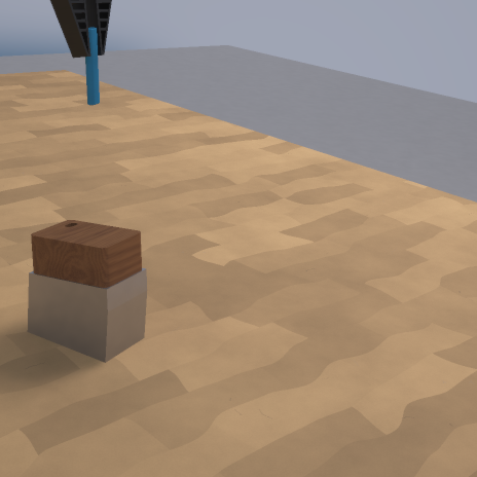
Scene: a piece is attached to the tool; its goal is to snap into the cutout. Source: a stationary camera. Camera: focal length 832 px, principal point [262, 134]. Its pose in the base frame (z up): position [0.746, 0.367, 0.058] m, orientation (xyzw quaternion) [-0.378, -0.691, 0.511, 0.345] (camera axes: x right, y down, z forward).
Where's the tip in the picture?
[93, 103]
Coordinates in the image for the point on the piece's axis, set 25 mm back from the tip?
[92, 67]
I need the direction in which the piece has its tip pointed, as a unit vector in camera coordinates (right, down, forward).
[-0.01, 0.96, 0.28]
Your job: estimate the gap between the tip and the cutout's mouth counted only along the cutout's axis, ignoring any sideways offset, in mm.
83.9
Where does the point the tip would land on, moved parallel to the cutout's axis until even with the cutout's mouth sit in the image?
[99, 221]
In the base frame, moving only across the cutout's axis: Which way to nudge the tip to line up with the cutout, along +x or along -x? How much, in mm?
15.7 mm +x
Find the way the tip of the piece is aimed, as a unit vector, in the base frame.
[-0.07, 0.05, -1.00]
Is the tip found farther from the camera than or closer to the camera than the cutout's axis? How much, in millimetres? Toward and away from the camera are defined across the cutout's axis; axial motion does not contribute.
Can't tell exactly from this view: somewhere between 1.0 mm farther and 12.0 mm farther. I'd look again from closer, or from another side.
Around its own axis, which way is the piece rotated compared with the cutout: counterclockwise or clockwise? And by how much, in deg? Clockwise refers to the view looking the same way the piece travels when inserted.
Unclear from this view: somewhere between 20 degrees clockwise and 14 degrees counterclockwise. I'd look again from closer, or from another side.
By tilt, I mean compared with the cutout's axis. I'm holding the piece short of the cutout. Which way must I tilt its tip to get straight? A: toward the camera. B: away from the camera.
A
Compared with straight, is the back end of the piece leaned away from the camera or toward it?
Toward the camera
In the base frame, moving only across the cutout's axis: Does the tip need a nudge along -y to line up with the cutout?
yes
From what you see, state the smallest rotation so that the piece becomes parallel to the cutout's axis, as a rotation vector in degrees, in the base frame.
[4, -4, 0]
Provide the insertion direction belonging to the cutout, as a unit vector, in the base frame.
[0.00, 0.11, -0.99]
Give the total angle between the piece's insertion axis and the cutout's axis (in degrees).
6
